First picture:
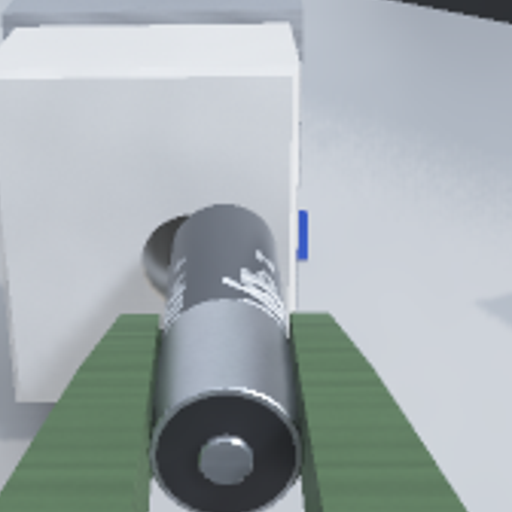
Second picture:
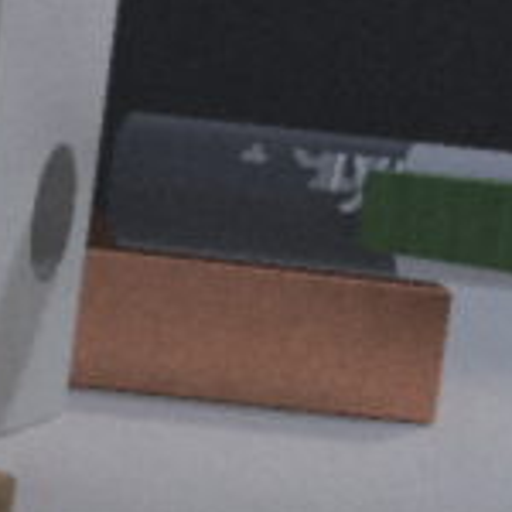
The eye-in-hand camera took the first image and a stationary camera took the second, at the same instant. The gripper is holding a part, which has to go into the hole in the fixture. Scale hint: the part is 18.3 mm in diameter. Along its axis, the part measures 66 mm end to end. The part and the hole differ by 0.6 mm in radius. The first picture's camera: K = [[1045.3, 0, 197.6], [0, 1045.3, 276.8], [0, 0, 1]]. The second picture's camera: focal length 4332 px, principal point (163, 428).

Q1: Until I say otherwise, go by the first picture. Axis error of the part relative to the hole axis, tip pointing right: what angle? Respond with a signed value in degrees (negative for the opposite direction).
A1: 0
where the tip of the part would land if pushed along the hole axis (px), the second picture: (70, 170)

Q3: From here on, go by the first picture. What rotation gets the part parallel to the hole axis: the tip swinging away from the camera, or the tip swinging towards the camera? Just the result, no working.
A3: towards

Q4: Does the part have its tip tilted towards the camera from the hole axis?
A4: no
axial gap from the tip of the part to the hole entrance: 7.9 mm
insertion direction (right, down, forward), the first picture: [0.02, -0.43, 0.90]
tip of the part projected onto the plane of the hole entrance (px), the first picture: (224, 235)

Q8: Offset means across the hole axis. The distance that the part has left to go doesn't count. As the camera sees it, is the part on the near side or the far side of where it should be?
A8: the near side

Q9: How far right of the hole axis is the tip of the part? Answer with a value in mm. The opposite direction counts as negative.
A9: +5.3

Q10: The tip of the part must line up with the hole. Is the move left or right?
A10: left
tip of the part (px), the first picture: (224, 252)
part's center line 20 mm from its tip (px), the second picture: (266, 194)
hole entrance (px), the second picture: (53, 213)
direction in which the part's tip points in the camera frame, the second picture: [-0.96, -0.12, 0.26]
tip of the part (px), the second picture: (125, 178)
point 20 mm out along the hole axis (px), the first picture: (190, 314)
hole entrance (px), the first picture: (193, 263)
